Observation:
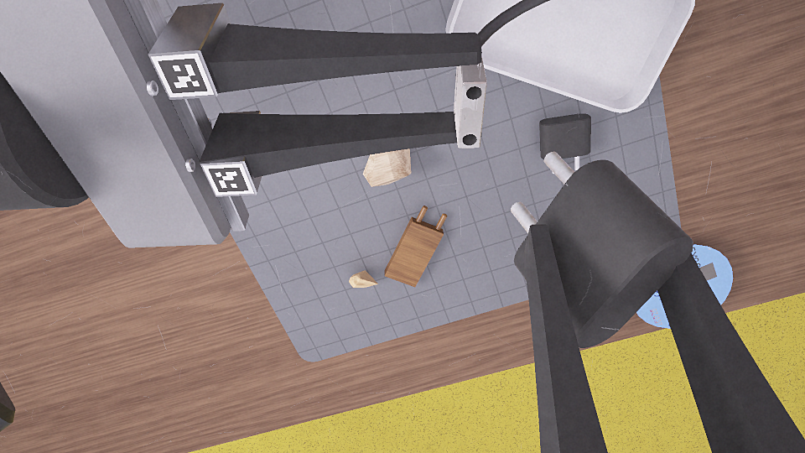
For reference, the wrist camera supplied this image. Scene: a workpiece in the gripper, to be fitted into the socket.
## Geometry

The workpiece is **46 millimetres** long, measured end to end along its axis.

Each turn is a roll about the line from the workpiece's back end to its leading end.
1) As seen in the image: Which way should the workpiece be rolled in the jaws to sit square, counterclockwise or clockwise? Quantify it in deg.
counterclockwise, 27.0°

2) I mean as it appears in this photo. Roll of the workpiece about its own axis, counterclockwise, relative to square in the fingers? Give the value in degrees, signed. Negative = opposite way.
-27.0

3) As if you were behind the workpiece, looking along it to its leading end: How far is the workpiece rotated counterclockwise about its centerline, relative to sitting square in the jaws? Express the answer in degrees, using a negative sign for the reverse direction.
-27.0
